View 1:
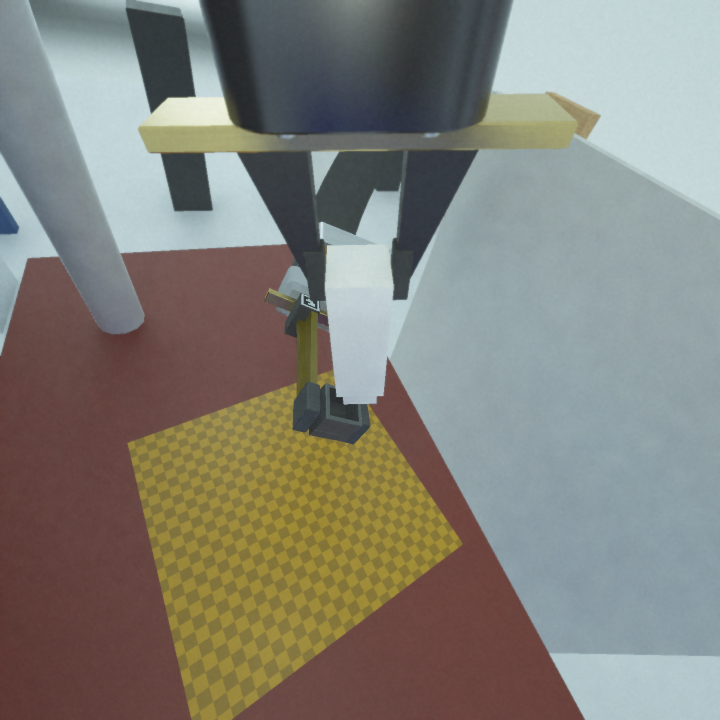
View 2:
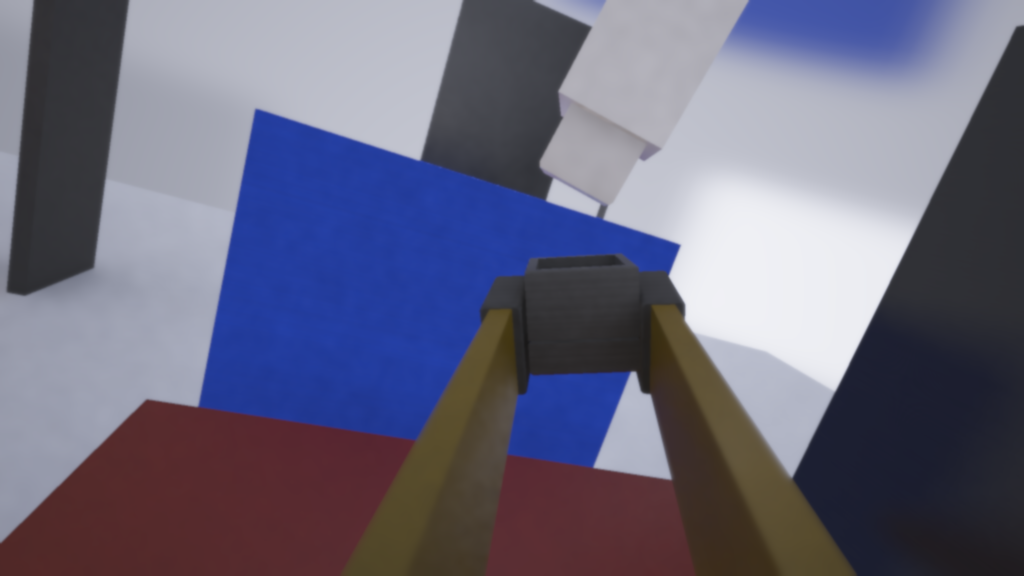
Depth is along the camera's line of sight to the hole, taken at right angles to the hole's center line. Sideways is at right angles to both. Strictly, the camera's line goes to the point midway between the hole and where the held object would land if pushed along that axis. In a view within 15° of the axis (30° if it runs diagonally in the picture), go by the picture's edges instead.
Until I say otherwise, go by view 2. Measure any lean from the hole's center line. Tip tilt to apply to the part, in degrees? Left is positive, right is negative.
-32°
